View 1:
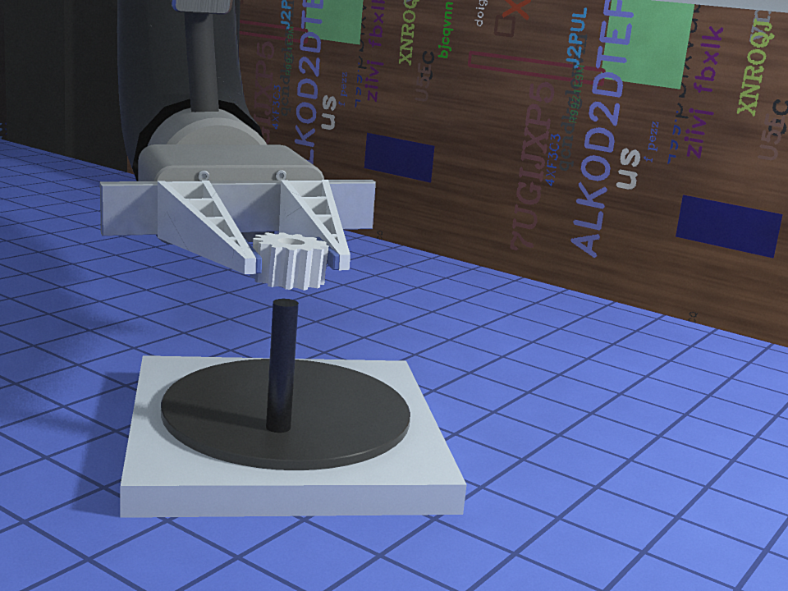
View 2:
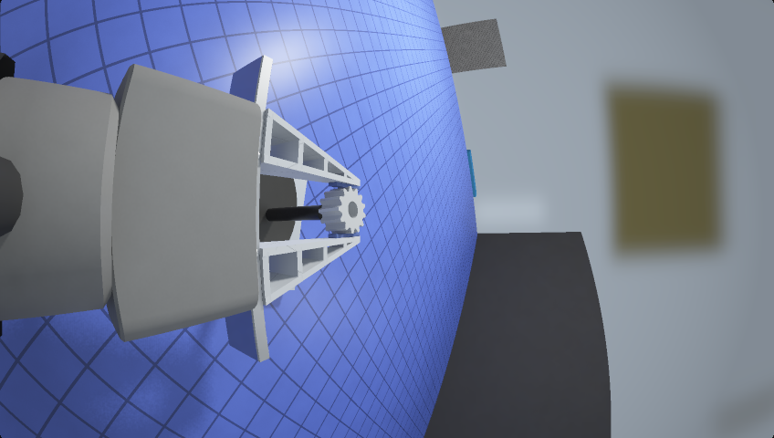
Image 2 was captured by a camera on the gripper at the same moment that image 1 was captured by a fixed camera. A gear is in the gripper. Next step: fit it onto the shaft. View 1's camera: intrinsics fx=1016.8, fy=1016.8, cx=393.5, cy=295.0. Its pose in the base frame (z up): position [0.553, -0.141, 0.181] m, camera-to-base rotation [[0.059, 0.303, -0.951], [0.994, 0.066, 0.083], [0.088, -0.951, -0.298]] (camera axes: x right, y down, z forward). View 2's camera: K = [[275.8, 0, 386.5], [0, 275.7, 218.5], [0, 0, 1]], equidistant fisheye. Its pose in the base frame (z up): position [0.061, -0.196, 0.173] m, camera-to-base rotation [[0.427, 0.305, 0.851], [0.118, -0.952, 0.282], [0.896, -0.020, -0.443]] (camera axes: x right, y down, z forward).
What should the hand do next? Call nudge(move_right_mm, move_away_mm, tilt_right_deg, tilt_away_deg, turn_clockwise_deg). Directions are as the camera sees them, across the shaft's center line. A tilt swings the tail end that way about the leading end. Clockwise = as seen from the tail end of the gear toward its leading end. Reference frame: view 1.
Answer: nudge(-0.1, 0.1, -2, -2, 0)
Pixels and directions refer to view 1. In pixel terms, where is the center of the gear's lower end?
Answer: (287, 279)
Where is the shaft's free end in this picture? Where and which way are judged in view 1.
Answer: (285, 302)
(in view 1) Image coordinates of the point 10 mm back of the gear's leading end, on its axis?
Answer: (289, 253)
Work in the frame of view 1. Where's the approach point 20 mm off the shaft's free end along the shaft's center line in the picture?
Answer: (288, 251)
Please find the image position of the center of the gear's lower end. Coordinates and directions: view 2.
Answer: (333, 211)
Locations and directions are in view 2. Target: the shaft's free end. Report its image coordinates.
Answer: (322, 212)
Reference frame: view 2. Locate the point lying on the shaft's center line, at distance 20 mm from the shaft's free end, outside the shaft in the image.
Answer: (348, 211)
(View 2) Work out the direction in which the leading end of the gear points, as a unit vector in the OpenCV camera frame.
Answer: [-0.88, 0.07, 0.46]
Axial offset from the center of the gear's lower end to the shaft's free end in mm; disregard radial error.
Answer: 9.1 mm
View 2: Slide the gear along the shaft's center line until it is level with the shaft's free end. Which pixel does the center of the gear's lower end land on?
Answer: (322, 212)
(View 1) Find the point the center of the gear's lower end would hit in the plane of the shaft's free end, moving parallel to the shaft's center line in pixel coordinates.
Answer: (285, 302)
